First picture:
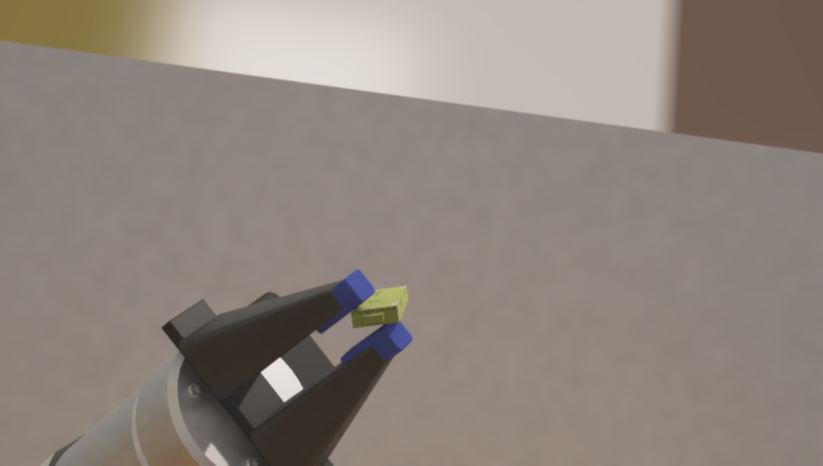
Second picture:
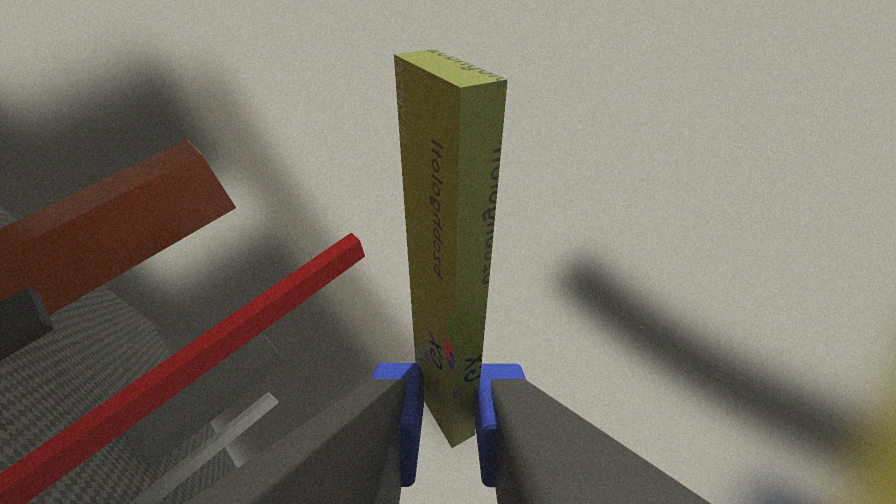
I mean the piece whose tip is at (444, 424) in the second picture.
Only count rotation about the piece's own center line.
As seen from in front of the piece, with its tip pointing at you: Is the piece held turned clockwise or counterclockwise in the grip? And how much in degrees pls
30° clockwise
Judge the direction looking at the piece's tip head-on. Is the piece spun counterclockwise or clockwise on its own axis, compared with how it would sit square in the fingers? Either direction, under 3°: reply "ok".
Clockwise
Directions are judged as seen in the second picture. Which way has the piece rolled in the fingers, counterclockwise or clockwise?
Counterclockwise
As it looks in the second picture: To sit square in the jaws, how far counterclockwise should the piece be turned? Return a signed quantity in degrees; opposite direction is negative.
-30
